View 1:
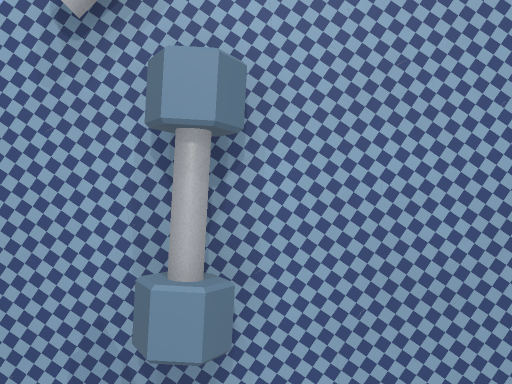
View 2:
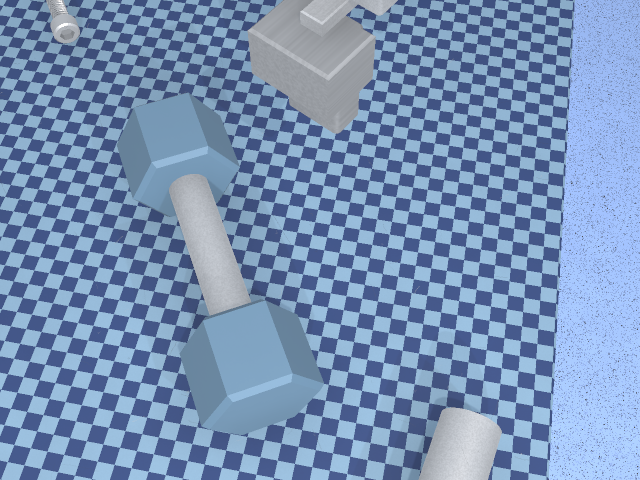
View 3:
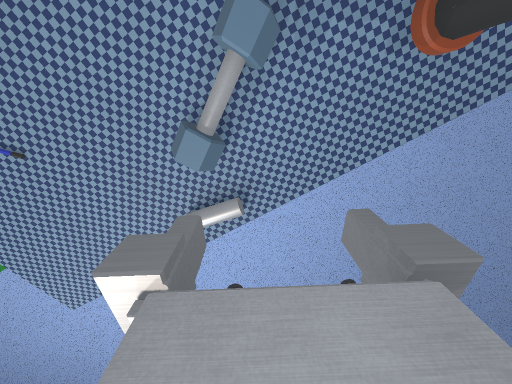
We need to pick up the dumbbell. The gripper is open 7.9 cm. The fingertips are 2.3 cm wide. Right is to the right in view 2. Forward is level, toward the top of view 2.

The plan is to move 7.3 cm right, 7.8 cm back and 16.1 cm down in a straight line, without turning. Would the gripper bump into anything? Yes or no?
No
